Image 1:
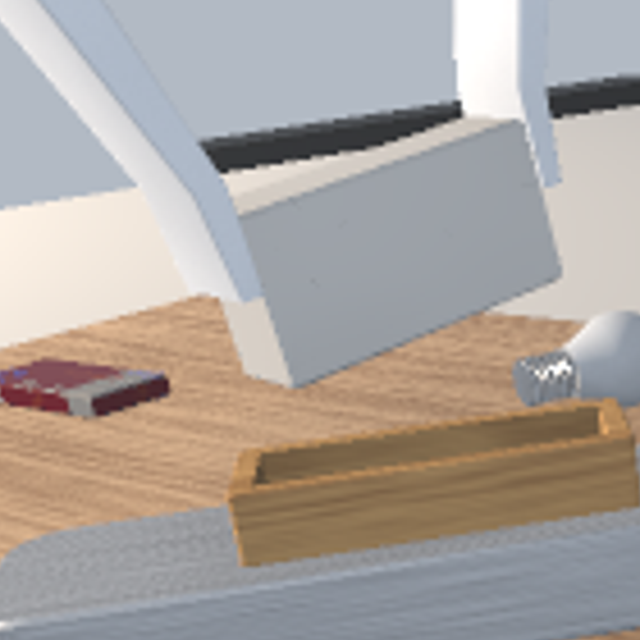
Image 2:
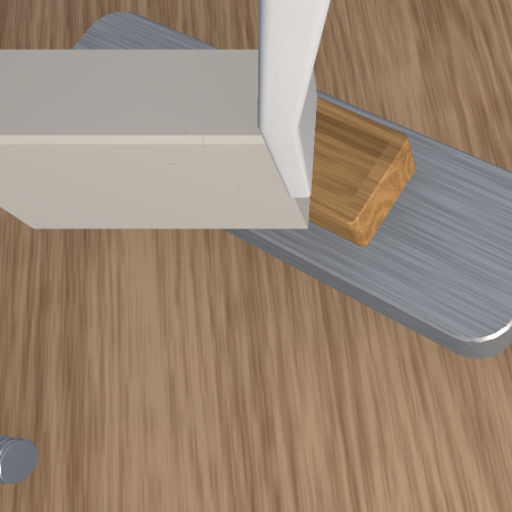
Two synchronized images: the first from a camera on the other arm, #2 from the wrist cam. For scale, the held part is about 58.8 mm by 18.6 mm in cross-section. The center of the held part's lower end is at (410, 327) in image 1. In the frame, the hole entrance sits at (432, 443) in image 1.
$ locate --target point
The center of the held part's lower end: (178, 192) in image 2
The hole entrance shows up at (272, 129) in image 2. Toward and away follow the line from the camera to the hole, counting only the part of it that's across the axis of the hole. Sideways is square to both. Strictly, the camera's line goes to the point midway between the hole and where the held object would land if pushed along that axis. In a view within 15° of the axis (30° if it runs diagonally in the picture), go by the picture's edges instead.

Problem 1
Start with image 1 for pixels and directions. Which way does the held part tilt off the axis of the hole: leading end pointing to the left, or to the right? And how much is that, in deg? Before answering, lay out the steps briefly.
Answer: Leading end at (410, 327)
30 mm back along its center line: (363, 170)
If it were straight, that would be at (383, 165)
The difference has a component of 20.4 px to the left
At about 5.69 px/mm, that's 20.4 / 5.69 = 3.6 mm
Its tail end leans asin(3.6 / 30) = 7° that way, so its leading end points to the right
=> 7° right
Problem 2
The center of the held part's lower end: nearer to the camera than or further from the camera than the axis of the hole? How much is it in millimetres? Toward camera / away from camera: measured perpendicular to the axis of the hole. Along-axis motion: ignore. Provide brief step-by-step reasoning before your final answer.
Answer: Image 1: leading end at (410, 327), hole at (432, 443)
Image 2: leading end at (178, 192), hole at (272, 129)
Let g be the gap along the axis, d the offset away from image 1's camera, and s the offset to the right in image 1
s ≈ -0.4 mm
In image 1 it looks 22.0 mm out along the axis: 0.96 g + 0.28 d = 22.0
In image 2 it looks -25.0 mm across the axis (right is positive): -0.86 d - 0.5 s = -25.0
Solving: g = 14.4 mm, d = 29.3 mm
=> 29.3 mm further
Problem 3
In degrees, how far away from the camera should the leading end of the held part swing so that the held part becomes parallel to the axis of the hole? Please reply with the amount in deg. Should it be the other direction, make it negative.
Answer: -3
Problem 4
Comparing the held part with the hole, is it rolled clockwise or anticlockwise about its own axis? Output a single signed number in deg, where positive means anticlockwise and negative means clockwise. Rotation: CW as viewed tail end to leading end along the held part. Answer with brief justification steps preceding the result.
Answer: Across its leading end, its midline runs from (275, 383) to (533, 276)
Matched to the hole, that would run from (258, 365) to (559, 290)
So it's rolled about 30° anticlockwise
=> +30
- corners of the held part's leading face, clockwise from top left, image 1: (254, 377), (509, 273), (557, 280), (297, 390)
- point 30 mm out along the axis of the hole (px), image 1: (404, 273)
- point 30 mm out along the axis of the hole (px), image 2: (213, 34)
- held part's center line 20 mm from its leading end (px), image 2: (130, 135)
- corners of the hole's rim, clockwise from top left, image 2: (206, 63), (389, 142), (347, 205), (165, 118)
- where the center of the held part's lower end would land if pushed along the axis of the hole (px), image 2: (211, 223)
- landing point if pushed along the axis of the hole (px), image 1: (423, 401)
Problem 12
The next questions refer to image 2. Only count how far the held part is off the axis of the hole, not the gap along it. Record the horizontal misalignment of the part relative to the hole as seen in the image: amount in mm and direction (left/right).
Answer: 26.7 mm left
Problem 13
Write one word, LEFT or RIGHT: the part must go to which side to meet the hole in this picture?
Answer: RIGHT
